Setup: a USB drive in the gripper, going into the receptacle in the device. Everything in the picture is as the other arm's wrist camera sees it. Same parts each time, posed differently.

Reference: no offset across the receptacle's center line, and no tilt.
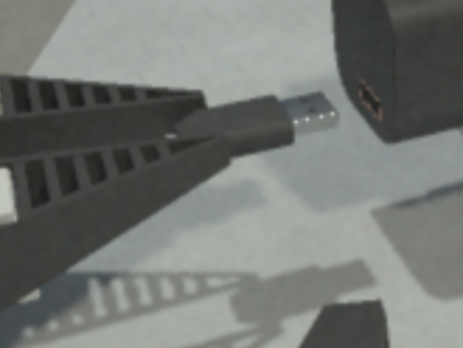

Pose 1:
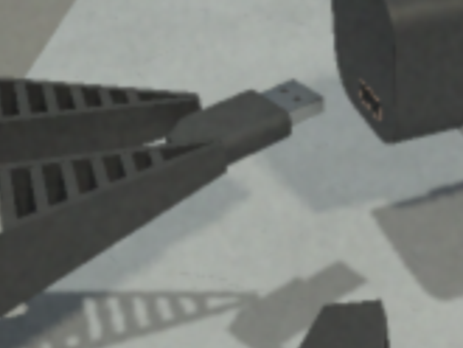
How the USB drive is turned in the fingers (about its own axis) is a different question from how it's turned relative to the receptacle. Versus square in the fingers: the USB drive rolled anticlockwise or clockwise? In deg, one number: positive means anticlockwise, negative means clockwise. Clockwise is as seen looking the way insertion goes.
-4

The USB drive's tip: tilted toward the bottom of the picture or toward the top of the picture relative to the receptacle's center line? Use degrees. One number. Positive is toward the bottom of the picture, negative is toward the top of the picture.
-11

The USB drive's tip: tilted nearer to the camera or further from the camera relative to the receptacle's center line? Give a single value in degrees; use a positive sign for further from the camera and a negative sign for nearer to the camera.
18

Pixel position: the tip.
[309, 94]

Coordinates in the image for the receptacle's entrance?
[370, 99]

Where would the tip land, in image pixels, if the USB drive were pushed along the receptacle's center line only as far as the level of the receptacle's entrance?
[365, 82]

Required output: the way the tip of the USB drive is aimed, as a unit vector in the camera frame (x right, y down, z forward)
[0.70, -0.40, 0.58]

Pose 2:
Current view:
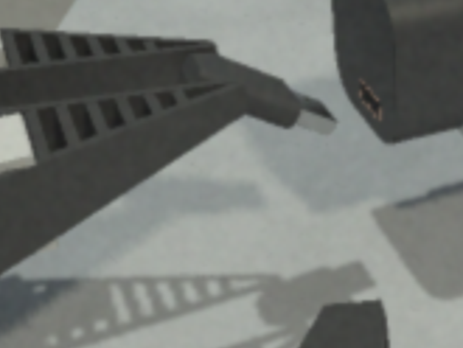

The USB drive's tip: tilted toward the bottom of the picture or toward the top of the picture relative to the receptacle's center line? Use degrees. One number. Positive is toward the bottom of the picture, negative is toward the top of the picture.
28

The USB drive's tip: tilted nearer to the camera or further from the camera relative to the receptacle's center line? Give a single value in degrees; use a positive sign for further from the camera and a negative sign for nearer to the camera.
21

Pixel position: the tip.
[326, 118]

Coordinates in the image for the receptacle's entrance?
[370, 99]

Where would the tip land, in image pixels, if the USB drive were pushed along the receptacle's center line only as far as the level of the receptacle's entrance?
[371, 108]

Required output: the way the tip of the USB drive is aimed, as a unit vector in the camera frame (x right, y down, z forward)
[0.74, 0.26, 0.62]

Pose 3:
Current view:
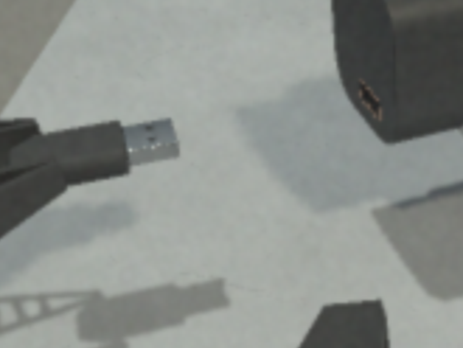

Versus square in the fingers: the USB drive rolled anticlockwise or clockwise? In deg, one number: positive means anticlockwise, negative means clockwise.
-4

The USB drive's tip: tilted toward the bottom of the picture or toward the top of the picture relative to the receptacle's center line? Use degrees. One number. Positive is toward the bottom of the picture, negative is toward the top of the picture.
2

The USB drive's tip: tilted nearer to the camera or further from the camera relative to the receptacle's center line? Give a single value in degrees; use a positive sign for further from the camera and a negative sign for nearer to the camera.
-4

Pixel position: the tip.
[175, 137]

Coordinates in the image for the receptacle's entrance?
[370, 99]

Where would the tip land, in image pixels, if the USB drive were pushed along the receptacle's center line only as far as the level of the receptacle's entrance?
[359, 96]

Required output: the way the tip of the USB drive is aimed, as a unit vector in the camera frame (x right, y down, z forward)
[0.94, -0.20, 0.28]

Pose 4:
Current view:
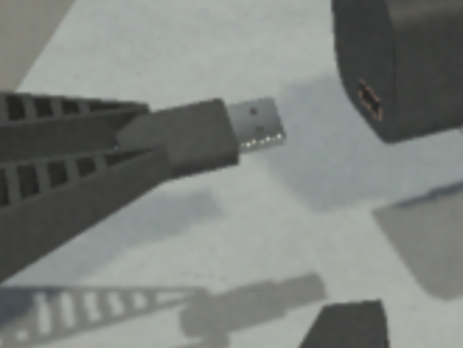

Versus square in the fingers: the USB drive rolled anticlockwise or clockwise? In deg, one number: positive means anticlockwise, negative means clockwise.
-30

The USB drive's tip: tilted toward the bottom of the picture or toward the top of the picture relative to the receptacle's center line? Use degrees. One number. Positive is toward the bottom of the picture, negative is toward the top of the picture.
0

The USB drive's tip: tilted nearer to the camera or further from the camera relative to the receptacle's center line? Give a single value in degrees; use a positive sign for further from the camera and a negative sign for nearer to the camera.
0

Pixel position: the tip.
[278, 120]

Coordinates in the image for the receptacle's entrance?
[370, 99]

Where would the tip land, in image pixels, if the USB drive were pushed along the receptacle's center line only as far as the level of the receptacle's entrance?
[370, 100]

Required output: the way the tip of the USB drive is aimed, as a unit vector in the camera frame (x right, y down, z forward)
[0.91, -0.23, 0.34]

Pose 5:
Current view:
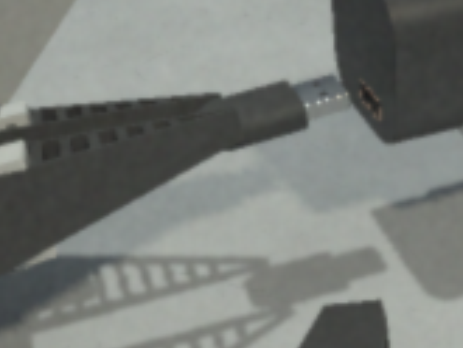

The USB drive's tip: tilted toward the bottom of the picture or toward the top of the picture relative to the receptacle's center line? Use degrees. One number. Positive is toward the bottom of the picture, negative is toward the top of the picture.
-4

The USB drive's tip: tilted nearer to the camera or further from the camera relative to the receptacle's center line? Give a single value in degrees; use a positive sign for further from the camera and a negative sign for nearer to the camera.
-2

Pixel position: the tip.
[342, 90]

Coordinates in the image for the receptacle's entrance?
[370, 99]

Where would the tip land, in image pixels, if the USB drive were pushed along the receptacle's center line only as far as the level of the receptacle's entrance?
[363, 86]

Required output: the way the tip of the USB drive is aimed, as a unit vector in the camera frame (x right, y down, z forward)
[0.91, -0.29, 0.29]

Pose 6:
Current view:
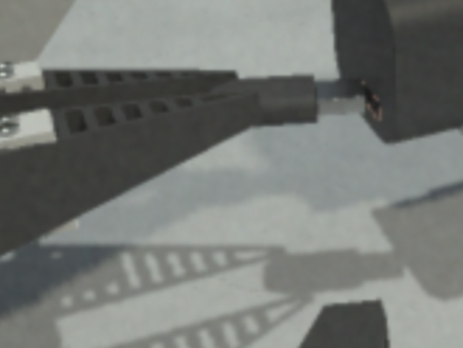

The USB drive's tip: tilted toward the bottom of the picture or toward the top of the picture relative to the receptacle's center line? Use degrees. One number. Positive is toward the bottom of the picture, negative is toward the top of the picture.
9

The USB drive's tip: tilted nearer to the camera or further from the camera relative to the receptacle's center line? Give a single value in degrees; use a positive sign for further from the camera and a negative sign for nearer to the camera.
-14

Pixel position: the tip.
[363, 95]

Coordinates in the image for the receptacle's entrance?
[370, 99]

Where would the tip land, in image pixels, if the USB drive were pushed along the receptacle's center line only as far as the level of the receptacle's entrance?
[370, 93]

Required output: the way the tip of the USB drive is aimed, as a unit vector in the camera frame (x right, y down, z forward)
[0.99, -0.07, 0.11]

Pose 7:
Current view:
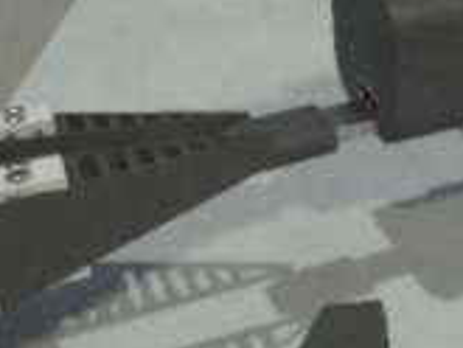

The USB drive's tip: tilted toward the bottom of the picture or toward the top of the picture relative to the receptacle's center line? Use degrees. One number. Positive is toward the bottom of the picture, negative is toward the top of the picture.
-2

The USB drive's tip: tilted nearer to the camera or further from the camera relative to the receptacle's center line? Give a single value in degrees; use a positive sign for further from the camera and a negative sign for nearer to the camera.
2

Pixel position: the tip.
[369, 115]

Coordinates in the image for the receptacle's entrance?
[370, 99]

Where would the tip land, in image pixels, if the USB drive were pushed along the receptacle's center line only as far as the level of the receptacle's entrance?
[370, 115]

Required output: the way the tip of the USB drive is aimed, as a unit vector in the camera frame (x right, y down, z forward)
[0.89, -0.26, 0.36]
